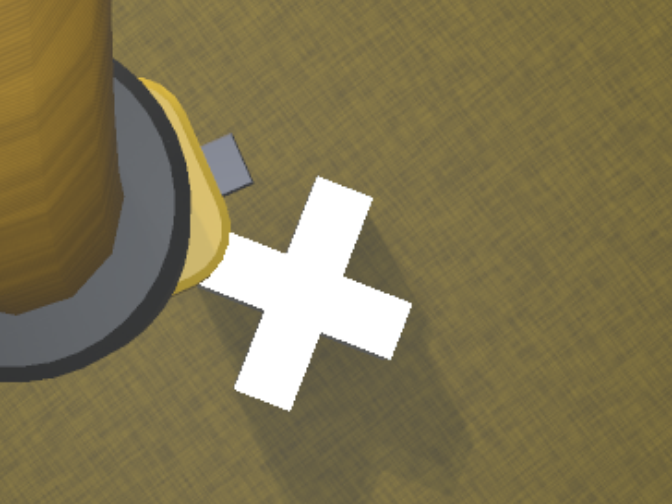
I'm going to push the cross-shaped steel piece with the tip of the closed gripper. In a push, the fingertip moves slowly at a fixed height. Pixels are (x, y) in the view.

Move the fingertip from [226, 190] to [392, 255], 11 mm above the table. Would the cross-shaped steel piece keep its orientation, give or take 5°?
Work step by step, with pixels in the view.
In the view, it goes mostly right.
The center of mass is at [301, 295].
The push's line passes above the center of mass.
Pushing right, above the center of mass, turns it clockwise.
Answer: No
